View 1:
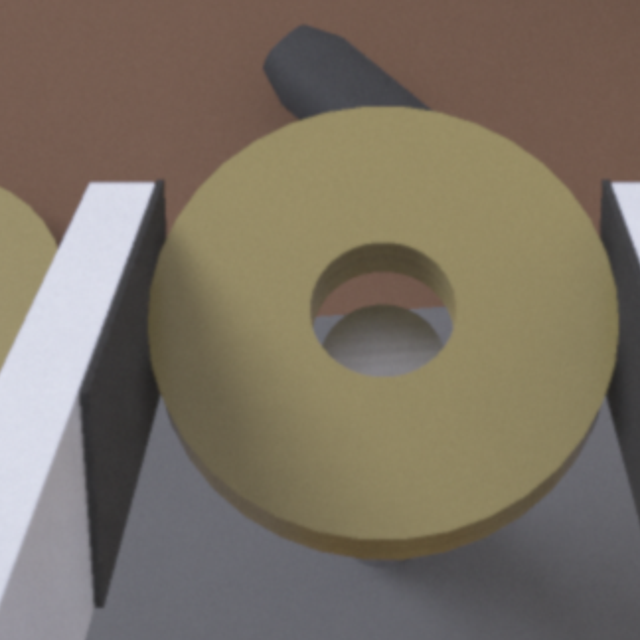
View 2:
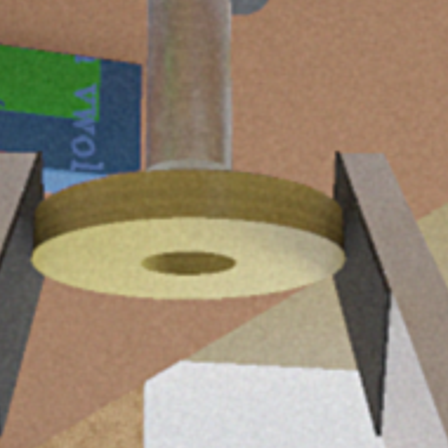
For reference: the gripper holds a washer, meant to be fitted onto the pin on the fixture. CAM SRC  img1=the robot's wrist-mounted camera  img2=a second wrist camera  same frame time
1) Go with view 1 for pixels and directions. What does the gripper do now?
It's lined up and straight, so slide it straight on.

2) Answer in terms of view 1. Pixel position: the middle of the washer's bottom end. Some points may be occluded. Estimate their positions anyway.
[383, 336]

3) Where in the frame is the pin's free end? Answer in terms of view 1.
[382, 362]

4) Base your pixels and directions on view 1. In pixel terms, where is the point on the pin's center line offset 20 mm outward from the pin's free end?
[382, 272]

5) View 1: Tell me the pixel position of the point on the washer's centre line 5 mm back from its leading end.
[383, 313]

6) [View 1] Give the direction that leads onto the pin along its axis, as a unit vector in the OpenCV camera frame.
[0.00, 0.48, 0.88]

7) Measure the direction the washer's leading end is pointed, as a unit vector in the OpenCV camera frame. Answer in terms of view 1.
[0.00, 0.49, 0.87]

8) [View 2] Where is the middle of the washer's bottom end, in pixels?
[188, 219]

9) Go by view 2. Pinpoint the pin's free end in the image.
[189, 174]

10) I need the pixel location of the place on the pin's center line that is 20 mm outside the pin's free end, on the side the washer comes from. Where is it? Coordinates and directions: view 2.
[189, 318]

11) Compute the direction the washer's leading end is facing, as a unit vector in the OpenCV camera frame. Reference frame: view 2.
[0.00, -0.93, 0.36]

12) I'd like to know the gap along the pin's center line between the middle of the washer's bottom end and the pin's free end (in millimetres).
6.4

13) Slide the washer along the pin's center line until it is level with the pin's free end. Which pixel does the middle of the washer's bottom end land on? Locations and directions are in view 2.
[188, 174]

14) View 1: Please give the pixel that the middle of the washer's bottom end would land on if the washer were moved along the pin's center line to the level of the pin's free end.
[383, 362]
